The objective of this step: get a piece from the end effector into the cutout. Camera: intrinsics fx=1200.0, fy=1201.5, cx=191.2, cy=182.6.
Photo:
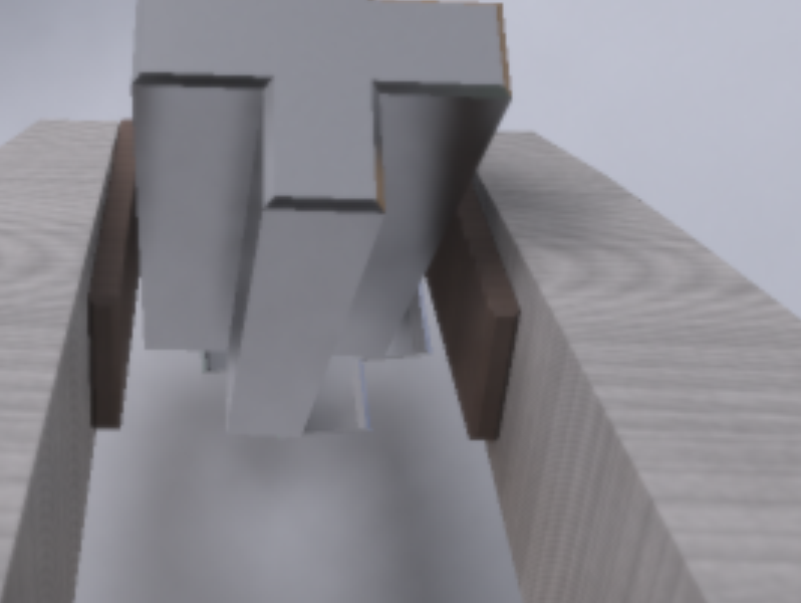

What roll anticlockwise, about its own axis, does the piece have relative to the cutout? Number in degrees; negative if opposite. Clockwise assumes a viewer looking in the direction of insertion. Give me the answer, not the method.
-6
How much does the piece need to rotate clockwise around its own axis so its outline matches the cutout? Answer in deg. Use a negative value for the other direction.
-6
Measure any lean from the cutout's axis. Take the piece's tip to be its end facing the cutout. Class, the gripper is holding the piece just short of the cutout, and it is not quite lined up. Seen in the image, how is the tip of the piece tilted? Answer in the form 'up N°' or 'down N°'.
down 6°
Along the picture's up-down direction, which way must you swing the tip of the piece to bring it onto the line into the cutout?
Upward
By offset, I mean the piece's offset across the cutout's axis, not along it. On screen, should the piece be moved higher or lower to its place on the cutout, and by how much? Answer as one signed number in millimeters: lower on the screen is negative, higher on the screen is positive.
+7 mm
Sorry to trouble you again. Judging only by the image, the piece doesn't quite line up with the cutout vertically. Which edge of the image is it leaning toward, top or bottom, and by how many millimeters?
Bottom, 7 mm
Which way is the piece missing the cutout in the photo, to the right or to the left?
It's missing it to the left.
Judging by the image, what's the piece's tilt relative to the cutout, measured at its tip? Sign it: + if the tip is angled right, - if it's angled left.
-5°
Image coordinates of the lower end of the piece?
(263, 320)
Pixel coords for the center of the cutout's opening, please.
(312, 320)
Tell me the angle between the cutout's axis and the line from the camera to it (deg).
14 deg
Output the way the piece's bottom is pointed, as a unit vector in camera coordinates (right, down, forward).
[-0.02, 0.45, 0.89]
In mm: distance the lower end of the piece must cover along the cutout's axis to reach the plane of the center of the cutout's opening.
Can't tell exactly when looking along the axis: roughly 22 to 39 mm. A side view would settle it.
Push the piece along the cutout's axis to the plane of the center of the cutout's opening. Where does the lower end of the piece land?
(266, 370)
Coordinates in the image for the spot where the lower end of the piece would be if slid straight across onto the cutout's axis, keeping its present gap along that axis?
(317, 262)
